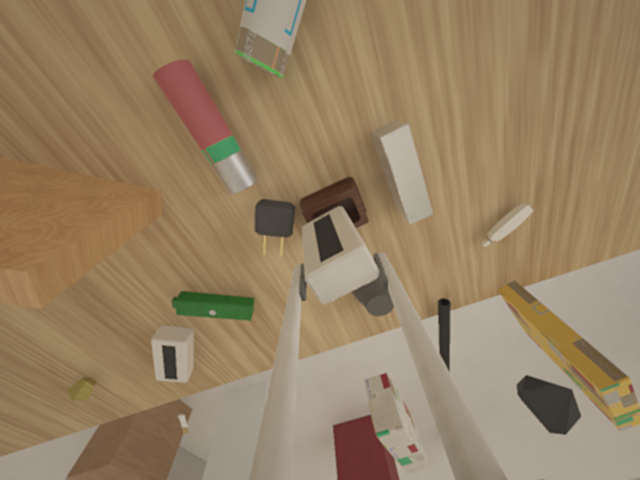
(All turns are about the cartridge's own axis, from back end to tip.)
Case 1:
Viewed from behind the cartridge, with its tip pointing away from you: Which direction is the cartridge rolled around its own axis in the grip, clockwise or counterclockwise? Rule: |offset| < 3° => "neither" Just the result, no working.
Counterclockwise
